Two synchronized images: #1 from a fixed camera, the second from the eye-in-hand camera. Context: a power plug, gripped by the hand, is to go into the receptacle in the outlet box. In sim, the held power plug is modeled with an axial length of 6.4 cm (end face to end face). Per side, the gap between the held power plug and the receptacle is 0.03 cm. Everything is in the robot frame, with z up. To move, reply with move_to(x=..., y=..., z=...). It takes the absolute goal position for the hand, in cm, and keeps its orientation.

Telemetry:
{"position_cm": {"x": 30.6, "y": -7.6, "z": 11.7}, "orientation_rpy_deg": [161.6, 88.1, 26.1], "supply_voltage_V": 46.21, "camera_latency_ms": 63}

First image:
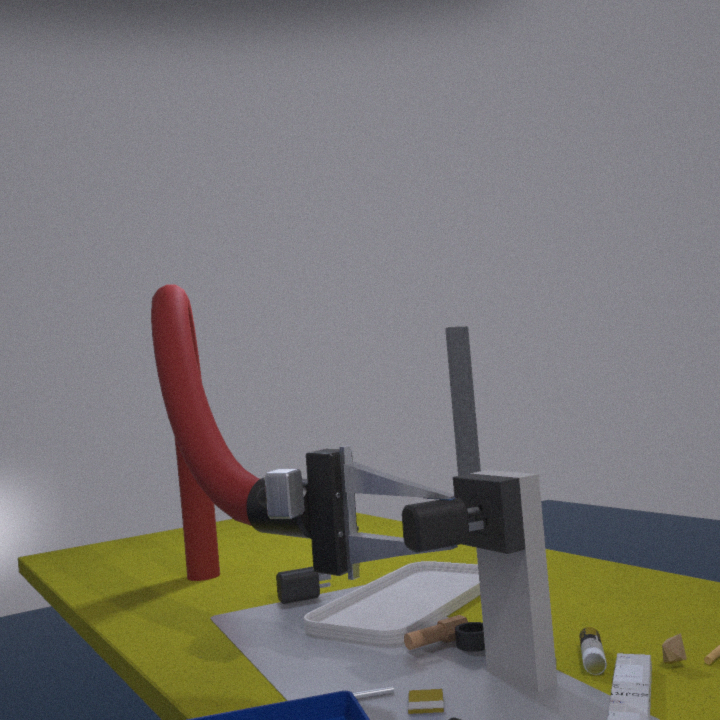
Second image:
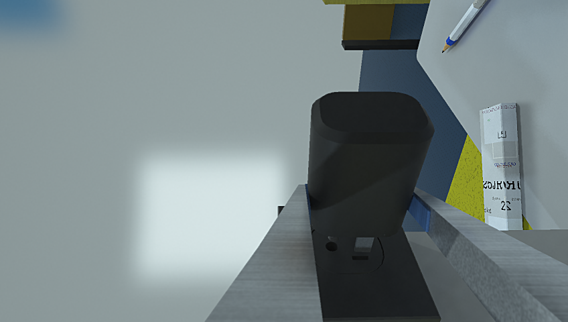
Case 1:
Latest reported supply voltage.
46.21 V
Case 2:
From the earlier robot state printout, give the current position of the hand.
{"x": 30.6, "y": -7.6, "z": 11.7}
